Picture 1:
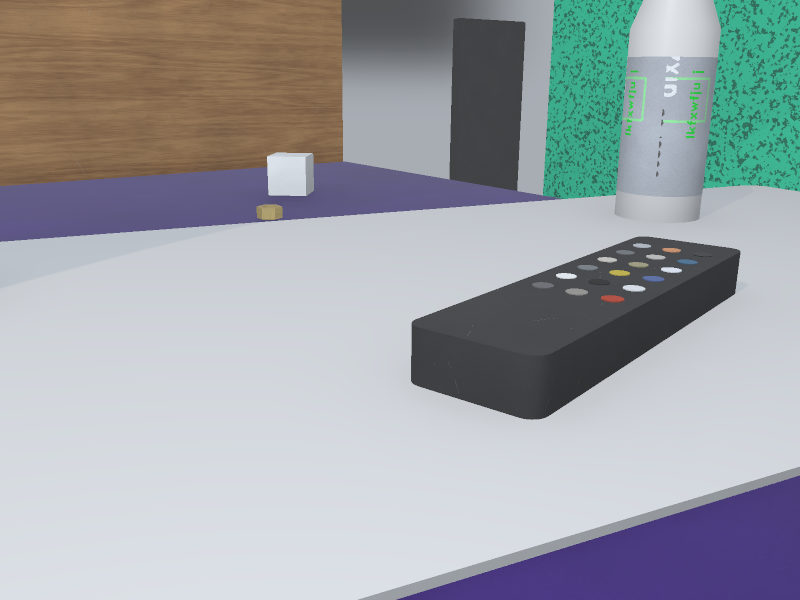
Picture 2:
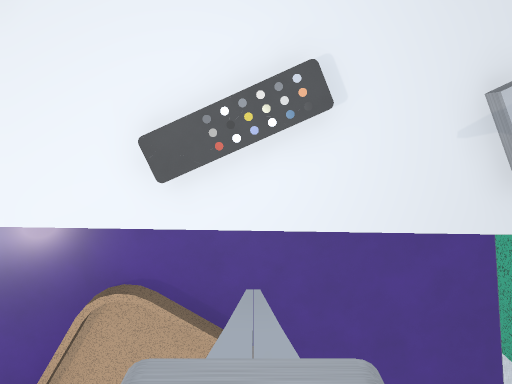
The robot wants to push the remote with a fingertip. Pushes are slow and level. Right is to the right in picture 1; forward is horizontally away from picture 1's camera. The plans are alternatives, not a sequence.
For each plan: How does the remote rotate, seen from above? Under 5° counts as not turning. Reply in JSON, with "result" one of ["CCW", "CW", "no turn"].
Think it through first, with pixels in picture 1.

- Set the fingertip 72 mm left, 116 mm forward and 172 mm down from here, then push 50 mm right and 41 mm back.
Center of mass: (602, 304)
Path: (506, 274) to (660, 303)
Looking along the push, its line passes 29 mm left of the center of mass.
Pushing on the left turns it clockwise.
Answer: {"result": "CW"}

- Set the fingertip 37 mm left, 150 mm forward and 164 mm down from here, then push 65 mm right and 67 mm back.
Center of mass: (602, 304)
Path: (576, 238) to (793, 277)
Looking along the push, its line passes 72 mm left of the center of mass.
Pushing on the left turns it clockwise.
Answer: {"result": "CW"}

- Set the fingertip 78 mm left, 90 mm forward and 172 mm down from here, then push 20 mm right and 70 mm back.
Center of mass: (602, 304)
Path: (498, 290) to (595, 354)
Looking along the push, its line passes 21 mm right of the center of mass.
Pushing on the right turns it counterclockwise.
Answer: {"result": "CCW"}

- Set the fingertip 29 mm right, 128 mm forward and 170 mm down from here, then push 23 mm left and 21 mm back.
Center of mass: (602, 304)
Path: (742, 263) to (705, 275)
The line of the push goes through the center of mass.
That leaves almost no lever to turn it.
Answer: {"result": "no turn"}

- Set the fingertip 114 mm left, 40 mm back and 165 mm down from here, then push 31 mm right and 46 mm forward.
Center of mass: (602, 304)
Path: (405, 419) to (519, 348)
The line of the push goes through the center of mass.
That leaves almost no lever to turn it.
Answer: {"result": "no turn"}
